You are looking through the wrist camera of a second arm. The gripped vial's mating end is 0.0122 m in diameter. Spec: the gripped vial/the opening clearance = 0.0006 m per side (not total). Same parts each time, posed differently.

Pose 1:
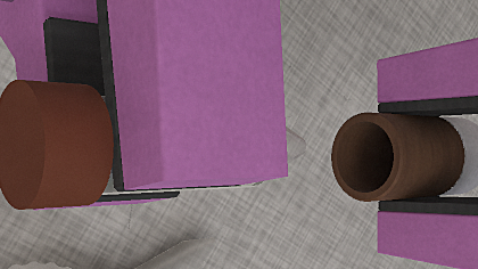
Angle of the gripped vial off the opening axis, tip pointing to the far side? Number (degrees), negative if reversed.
0
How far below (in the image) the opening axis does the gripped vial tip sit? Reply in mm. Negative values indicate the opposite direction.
-2
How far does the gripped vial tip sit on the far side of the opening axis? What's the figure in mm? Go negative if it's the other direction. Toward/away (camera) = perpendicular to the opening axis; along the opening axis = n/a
-6
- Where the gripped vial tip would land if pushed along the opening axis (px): (388,146)
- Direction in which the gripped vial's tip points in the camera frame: [0.76, -0.04, 0.65]

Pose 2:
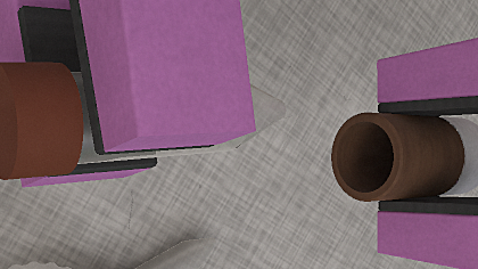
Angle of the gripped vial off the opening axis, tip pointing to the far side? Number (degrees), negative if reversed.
-4
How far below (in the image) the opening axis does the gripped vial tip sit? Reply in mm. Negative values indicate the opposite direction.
-8
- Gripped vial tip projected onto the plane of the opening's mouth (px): (364,114)
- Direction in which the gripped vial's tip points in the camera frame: [0.81, -0.10, 0.58]

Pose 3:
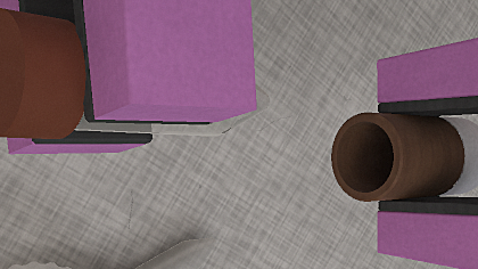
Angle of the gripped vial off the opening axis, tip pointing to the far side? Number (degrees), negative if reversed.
5
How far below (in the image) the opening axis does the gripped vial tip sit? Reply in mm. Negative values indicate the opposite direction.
-9
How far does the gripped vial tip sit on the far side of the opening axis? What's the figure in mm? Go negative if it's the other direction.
2
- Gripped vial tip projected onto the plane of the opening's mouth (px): (358,107)
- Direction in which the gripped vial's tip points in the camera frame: [0.70, -0.03, 0.71]

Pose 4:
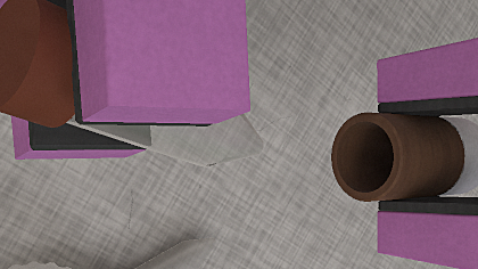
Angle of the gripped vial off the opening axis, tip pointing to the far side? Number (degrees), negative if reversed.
5
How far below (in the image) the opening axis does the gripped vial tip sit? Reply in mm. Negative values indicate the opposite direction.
-2
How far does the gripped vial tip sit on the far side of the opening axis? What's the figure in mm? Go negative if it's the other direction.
4
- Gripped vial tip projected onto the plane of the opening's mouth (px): (347,147)
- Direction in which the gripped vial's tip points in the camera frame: [0.68, 0.20, 0.71]

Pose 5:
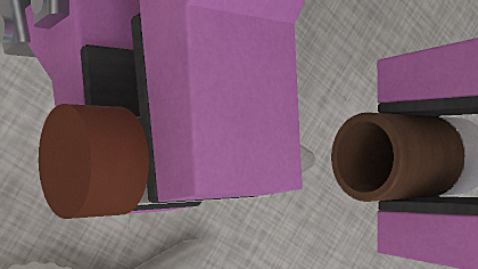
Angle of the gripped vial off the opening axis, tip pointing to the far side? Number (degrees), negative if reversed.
0
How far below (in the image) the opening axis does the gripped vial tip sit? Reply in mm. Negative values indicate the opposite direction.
0
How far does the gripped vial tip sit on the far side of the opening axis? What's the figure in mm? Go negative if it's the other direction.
0
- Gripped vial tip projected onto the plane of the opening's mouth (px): (364,158)
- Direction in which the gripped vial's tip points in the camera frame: [0.76, -0.04, 0.65]

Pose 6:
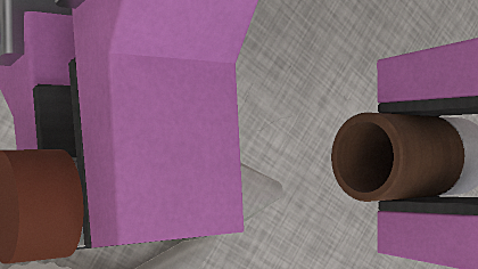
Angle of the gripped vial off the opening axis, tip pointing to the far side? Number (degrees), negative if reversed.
-5
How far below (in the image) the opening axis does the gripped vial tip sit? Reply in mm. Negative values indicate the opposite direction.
5
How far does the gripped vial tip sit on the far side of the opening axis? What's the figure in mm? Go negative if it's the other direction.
2
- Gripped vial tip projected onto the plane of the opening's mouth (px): (357,185)
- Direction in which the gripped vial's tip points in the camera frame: [0.81, -0.05, 0.58]

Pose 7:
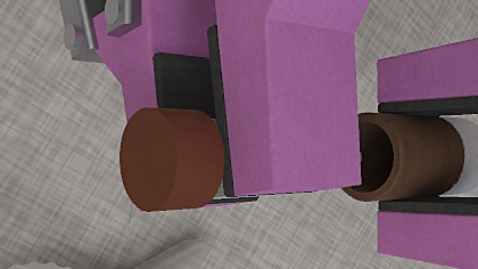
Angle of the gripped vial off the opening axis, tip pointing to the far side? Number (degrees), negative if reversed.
0
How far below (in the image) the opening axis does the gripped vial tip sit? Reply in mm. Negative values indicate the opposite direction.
0
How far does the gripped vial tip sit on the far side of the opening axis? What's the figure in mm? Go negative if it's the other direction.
0
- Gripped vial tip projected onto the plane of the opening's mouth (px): (364,157)
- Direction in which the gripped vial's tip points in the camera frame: [0.76, -0.04, 0.65]

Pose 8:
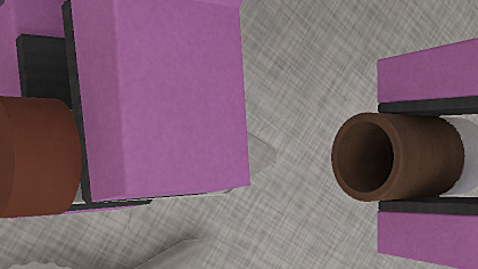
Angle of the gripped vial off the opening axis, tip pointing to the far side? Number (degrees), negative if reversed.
0
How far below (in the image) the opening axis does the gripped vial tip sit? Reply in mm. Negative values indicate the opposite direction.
0
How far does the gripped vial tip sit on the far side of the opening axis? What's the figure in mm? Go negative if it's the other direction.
0
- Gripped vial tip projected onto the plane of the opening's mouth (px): (363,154)
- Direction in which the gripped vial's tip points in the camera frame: [0.76, -0.04, 0.65]
